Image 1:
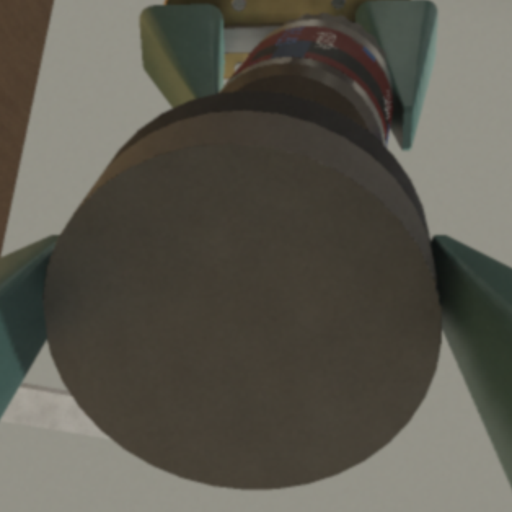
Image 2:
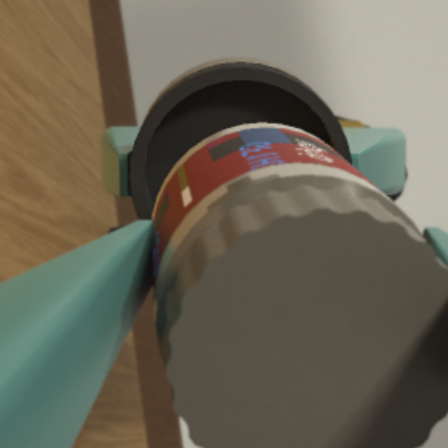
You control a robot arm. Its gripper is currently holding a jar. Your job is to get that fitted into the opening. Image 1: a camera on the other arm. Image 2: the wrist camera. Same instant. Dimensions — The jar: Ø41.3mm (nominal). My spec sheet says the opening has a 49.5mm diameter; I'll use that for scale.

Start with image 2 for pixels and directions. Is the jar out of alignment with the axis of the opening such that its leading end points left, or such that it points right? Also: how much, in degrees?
left, 5°
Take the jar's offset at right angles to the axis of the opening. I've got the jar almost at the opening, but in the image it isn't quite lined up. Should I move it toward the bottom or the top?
bottom
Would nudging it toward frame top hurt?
Yes
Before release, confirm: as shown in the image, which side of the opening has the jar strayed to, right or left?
Right
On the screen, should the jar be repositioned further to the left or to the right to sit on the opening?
It should be repositioned further to the left.
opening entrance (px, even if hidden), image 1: (257, 255)
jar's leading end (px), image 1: (288, 158)
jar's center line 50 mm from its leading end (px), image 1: (317, 93)
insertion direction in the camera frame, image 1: [-0.09, 0.41, -0.91]
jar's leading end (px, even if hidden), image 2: (259, 227)
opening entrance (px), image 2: (242, 178)
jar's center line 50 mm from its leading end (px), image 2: (308, 328)
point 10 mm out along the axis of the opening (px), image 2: (244, 187)
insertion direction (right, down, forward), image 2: [-0.12, -0.26, 0.96]
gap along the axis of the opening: 51.8 mm
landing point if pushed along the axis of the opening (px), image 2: (248, 168)
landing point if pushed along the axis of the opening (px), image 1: (265, 268)
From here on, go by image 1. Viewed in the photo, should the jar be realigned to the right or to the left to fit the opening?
Left
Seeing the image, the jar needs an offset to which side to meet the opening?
The left
